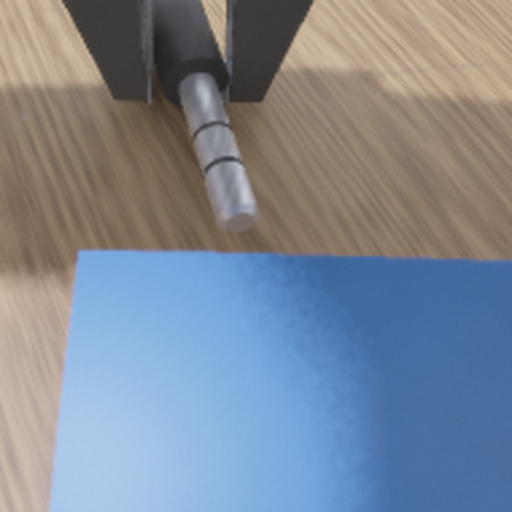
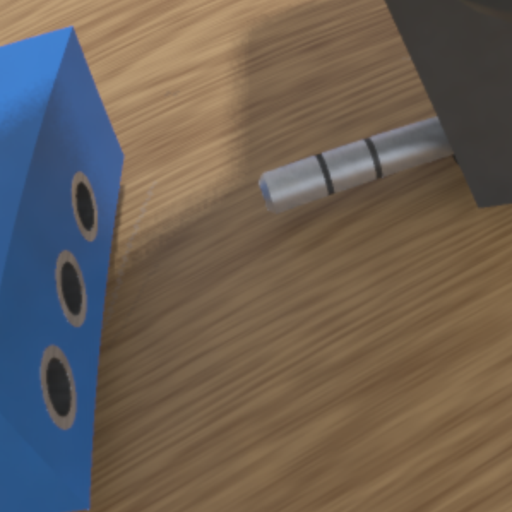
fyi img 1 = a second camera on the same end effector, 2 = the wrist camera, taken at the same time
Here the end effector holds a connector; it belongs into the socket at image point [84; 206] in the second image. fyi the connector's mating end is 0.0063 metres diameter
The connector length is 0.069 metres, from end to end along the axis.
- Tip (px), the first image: (239, 223)
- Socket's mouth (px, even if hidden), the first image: (294, 336)
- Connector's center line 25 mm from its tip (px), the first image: (202, 103)
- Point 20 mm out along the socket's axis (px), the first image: (285, 200)
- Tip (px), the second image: (263, 196)
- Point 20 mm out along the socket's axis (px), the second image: (222, 176)
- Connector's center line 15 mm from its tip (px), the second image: (359, 162)
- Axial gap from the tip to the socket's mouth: 23.7 mm
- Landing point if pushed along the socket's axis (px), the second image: (111, 226)
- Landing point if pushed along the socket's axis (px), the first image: (242, 373)
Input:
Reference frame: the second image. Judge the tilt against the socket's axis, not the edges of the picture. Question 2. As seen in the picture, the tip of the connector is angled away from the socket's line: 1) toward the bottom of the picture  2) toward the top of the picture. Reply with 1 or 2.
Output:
1
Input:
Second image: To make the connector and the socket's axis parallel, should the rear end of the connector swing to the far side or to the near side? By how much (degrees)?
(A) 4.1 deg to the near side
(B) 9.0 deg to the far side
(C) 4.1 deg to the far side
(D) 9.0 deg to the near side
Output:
D
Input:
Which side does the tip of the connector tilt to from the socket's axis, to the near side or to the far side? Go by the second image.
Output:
Near side
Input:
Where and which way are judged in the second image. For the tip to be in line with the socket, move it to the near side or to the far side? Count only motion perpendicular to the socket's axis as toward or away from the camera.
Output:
Near side
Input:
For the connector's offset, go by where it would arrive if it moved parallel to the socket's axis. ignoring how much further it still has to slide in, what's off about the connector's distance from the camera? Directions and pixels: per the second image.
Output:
it's too far
